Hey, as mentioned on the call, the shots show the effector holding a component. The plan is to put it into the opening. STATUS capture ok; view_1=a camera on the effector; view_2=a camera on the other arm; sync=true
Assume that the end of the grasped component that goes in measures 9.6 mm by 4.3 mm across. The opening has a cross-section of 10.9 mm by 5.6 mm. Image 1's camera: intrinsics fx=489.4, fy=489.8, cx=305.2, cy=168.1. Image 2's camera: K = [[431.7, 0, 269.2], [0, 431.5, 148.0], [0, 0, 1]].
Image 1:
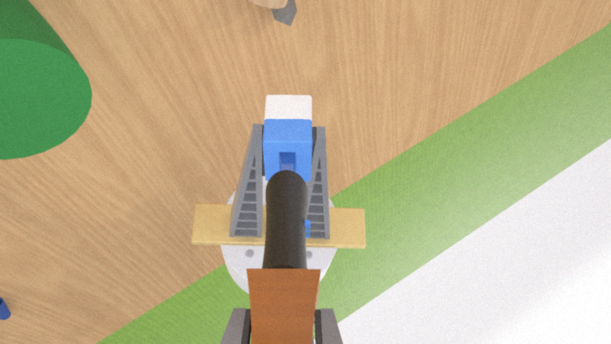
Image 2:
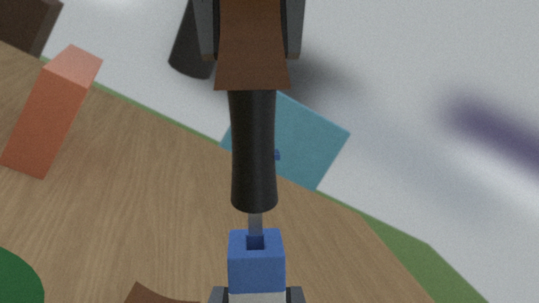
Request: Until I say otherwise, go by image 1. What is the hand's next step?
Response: It's lined up and straight, so slide it straight in.
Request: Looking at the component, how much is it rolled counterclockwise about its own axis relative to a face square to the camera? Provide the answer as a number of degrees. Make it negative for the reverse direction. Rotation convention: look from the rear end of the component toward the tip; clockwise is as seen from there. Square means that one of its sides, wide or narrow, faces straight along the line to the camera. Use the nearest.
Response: 2
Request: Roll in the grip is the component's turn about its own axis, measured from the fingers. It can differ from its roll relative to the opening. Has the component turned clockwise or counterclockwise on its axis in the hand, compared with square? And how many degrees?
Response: 0 deg
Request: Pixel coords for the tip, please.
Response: [287, 172]
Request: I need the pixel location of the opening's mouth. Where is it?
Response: [287, 163]
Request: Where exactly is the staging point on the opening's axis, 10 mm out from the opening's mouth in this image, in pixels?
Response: [287, 185]
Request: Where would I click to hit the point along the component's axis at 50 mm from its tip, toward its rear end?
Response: [283, 306]
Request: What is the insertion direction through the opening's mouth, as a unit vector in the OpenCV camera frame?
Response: [0.00, -0.77, 0.64]
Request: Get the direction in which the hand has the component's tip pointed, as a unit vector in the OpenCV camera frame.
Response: [0.00, -0.77, 0.64]
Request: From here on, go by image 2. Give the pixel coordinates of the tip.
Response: [255, 229]
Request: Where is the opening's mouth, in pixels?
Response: [255, 241]
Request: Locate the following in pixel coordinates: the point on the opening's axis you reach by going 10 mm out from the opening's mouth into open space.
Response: [254, 211]
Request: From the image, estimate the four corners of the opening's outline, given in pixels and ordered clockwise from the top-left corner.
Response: [246, 235], [263, 234], [265, 249], [246, 249]
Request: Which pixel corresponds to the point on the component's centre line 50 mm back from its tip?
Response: [251, 66]
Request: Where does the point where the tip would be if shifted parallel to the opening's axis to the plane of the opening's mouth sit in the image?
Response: [255, 241]
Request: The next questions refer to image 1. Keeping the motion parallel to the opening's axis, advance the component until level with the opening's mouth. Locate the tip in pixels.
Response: [287, 163]
